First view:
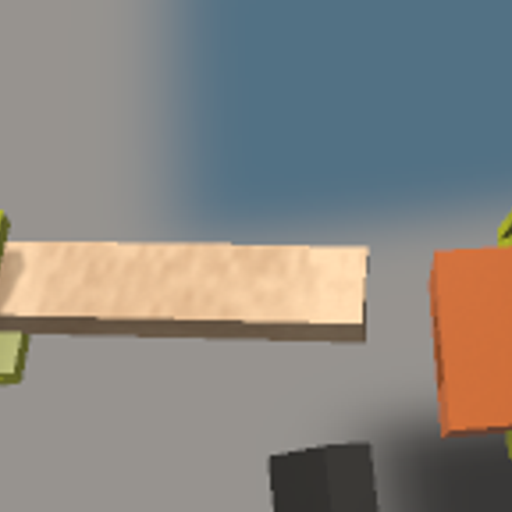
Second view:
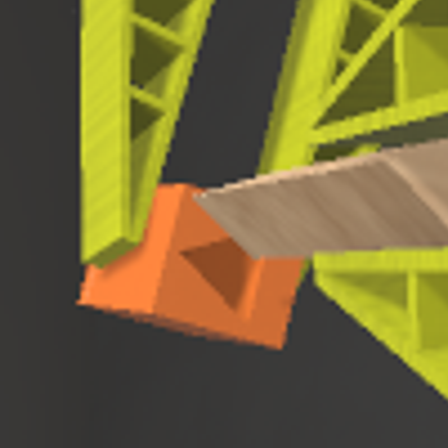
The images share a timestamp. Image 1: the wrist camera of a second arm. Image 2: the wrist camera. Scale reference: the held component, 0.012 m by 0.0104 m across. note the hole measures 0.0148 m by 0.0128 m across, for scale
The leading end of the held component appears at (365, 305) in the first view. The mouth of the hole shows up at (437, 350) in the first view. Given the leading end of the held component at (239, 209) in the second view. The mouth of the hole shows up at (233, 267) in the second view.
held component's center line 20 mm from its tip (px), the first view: (197, 300)
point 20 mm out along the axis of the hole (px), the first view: (276, 363)
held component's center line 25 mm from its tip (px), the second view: (308, 199)
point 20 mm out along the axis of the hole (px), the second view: (299, 269)
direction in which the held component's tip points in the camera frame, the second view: [-0.41, 0.03, 0.91]
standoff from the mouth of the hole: 8.5 mm
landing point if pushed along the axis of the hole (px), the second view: (213, 211)
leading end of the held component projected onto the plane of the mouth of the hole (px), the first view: (437, 299)
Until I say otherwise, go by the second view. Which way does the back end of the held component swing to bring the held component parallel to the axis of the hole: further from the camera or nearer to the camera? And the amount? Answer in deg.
further, 6.2°
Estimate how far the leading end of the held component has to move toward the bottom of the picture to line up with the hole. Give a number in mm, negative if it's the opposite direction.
8.0
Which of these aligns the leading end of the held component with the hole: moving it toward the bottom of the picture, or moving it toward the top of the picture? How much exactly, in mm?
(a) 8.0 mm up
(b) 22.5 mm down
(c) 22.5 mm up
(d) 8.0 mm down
d
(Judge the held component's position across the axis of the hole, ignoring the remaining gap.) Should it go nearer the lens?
No
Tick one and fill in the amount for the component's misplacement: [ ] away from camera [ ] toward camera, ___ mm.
Toward camera, 2.9 mm
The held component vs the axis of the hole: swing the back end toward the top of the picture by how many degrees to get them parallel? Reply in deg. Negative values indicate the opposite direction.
-0.9
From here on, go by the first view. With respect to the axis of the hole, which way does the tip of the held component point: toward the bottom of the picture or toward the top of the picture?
down
